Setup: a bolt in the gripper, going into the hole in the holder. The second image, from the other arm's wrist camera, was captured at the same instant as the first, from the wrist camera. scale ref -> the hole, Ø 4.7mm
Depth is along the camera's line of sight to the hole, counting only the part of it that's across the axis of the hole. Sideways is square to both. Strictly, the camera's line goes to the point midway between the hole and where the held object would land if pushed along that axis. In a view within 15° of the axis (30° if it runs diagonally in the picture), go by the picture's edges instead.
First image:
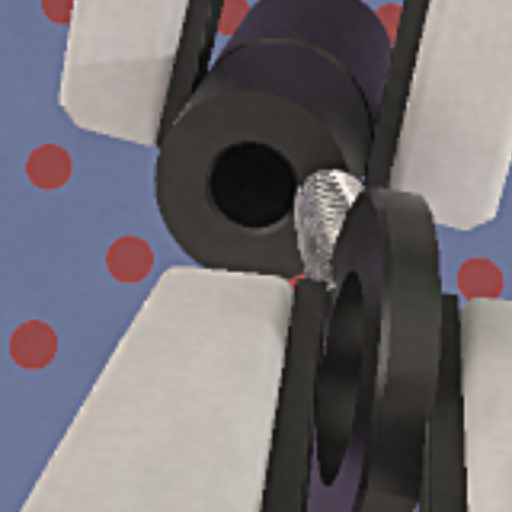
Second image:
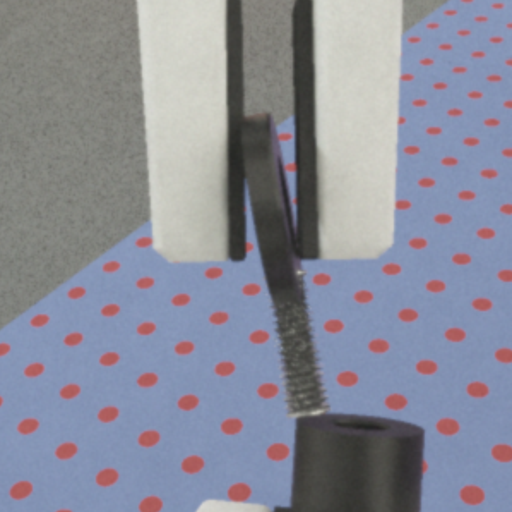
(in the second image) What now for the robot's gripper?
Tilt the bolt's tail end 14° to the right and 3° nearer to the camera, pivoting on its leading end. Shift the bolt 0.4 cm to the right and 0.1 cm further from the camera. Then push it straight in.
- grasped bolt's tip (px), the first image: (330, 202)
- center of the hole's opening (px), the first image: (251, 188)
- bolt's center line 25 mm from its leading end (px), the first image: (386, 485)
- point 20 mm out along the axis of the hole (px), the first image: (172, 351)
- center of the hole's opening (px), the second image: (359, 424)
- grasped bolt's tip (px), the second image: (308, 413)
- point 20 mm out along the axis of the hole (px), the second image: (374, 184)
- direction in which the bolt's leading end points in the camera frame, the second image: [0.16, 0.98, -0.14]
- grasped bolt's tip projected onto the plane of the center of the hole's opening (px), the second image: (308, 421)
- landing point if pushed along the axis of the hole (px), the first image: (331, 198)
